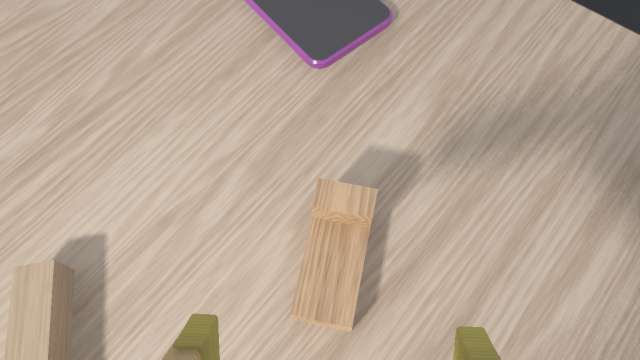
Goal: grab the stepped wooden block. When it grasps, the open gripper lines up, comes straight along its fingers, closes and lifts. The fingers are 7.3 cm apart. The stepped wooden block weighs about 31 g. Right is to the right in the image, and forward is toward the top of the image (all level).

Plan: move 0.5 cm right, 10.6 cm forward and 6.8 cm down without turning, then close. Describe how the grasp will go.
The fingers miss it, and close on air.
